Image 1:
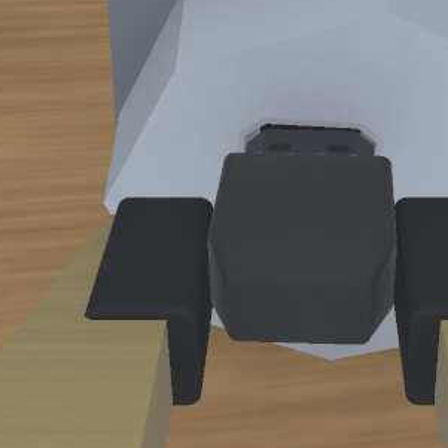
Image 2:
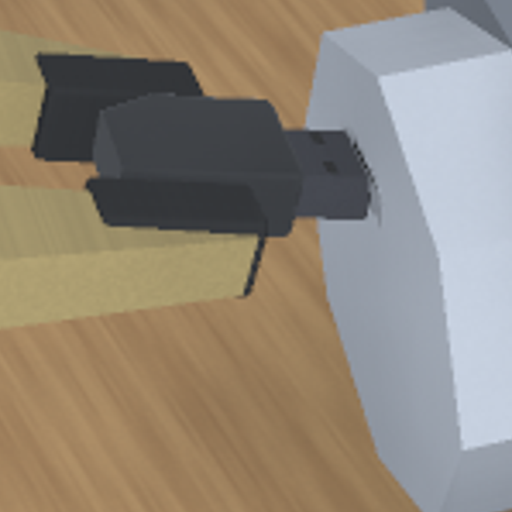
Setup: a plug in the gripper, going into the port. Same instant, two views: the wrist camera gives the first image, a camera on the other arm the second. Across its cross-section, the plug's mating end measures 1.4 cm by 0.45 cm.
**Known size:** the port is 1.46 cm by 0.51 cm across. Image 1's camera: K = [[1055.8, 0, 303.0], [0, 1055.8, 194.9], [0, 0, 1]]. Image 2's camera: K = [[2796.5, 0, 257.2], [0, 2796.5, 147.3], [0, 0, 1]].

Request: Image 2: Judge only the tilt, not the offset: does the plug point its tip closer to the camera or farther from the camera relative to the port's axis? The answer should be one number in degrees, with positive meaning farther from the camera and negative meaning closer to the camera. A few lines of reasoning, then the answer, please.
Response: If it were straight, the plug would be seen about 77° from end-on
It's seen about 70° from end-on
Its back end leans 77 - 70 = 7° closer to the camera, so its tip points farther from the camera
Final answer: 7

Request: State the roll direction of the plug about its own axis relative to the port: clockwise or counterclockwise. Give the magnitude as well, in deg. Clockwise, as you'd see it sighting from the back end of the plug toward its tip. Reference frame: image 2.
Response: Counterclockwise, 4°

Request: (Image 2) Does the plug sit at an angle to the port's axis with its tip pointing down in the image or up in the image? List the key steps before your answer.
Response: Tip at [354, 170]
20 mm back along its center line: [188, 164]
If it were straight, that would be at [188, 204]
The difference has a component of 39.1 px up in the image
At about 8.76 px/mm, that's 39.1 / 8.76 = 4.5 mm
Its back end leans asin(4.5 / 20) = 13° that way, so its tip points down in the image
Final answer: Down

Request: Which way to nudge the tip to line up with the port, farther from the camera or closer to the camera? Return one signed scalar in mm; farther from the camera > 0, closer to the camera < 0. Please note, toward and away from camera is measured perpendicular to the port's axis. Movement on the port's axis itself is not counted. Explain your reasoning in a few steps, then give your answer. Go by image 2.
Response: Image 2: tip at [354, 170], port at [361, 170]
Image 1: tip at [310, 146], port at [310, 142]
Let g be the gap along the axis, d the offset away from image 2's camera, and s the offset downward in image 2
s ≈ -0.2 mm
In image 2 it looks 0.8 mm out along the axis: 0.97 g + 0.23 d = 0.8
In image 1 it looks 0.0 mm across the axis (right is positive): -0.81 d + 0.59 s = 0.0
Solving: g = 0.9 mm, d = -0.1 mm
Final answer: 0.1

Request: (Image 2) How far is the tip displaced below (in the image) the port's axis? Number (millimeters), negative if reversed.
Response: -0.2
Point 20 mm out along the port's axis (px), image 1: [311, 283]
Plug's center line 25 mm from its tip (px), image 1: [301, 281]
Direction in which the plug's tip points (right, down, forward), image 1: [0.04, -0.53, 0.85]
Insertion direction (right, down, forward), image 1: [0.00, -0.72, 0.69]
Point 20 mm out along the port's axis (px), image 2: [195, 204]
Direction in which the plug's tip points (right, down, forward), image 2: [0.95, 0.03, 0.30]
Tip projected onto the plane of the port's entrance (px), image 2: [361, 168]
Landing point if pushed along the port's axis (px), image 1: [310, 141]
